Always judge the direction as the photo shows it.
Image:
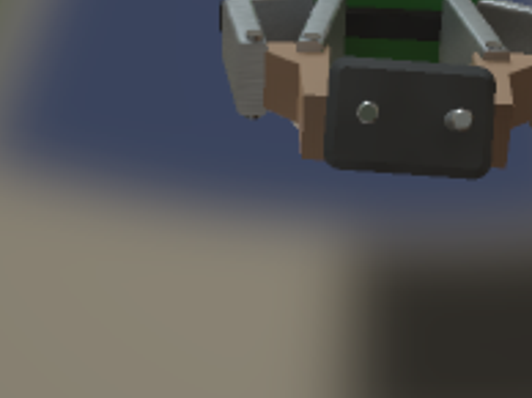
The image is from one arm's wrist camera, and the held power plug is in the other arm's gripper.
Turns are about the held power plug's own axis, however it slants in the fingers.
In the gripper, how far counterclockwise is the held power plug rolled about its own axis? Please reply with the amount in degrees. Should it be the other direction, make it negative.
-2
